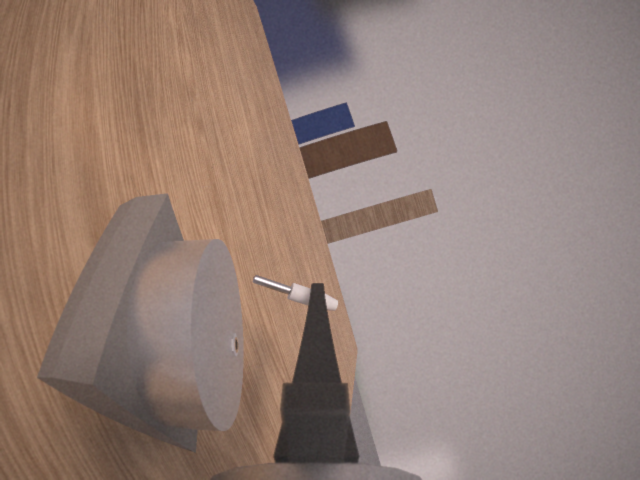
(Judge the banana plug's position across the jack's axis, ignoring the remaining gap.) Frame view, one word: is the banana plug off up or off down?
up

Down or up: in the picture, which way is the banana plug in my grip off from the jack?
up

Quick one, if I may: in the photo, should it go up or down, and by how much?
Down, 30 mm

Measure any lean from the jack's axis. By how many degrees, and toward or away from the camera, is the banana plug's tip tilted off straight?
15 degrees, toward the camera.

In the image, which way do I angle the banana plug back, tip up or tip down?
Tip down

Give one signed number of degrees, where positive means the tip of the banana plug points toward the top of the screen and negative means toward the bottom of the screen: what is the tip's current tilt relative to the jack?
20

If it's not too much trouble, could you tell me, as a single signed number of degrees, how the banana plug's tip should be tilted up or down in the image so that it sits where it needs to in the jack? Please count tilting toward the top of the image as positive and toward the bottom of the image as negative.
-20°
